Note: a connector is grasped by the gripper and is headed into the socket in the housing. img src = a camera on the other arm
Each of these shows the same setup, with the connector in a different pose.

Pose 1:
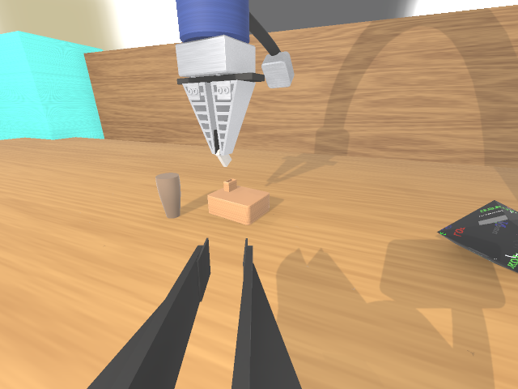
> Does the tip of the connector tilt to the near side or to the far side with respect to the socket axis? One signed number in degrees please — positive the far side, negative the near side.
26
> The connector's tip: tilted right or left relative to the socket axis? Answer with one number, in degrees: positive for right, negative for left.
22
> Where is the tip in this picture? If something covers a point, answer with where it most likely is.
(227, 163)
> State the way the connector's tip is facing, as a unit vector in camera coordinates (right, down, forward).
[0.32, 0.61, 0.73]

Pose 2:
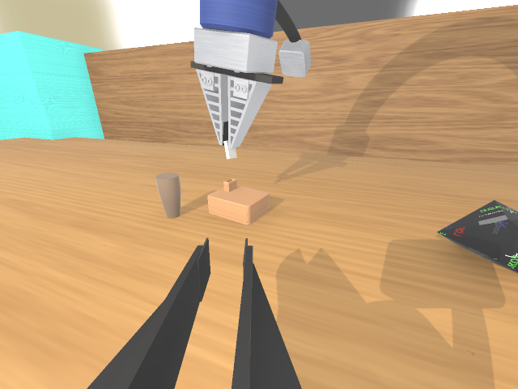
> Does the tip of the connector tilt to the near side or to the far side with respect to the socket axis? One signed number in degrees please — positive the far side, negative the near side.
-11
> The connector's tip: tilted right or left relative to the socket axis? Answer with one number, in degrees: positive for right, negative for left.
7
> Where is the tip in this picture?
(231, 158)
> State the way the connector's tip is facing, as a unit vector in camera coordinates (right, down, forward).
[0.14, 0.97, 0.19]

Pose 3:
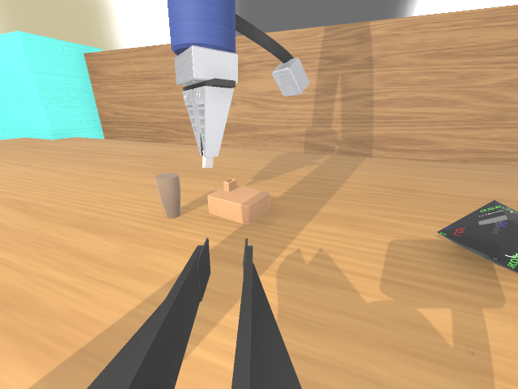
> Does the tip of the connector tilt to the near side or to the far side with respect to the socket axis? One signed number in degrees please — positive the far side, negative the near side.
-7
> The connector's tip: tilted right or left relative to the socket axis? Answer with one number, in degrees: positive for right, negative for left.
-8
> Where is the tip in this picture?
(207, 167)
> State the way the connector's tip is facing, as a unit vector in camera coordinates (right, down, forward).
[-0.12, 0.97, 0.22]

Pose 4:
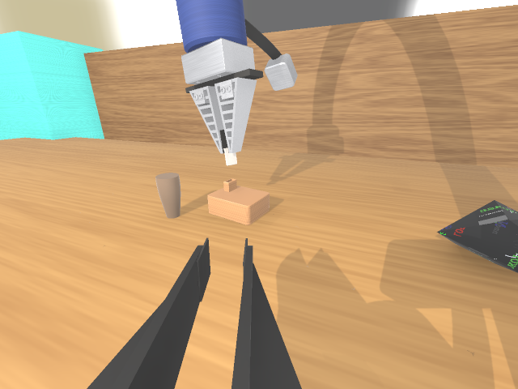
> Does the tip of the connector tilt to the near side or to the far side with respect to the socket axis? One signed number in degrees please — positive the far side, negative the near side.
-6
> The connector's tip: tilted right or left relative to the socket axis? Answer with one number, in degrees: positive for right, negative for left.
5
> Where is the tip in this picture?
(231, 164)
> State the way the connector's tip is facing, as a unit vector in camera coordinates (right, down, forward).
[0.10, 0.95, 0.29]
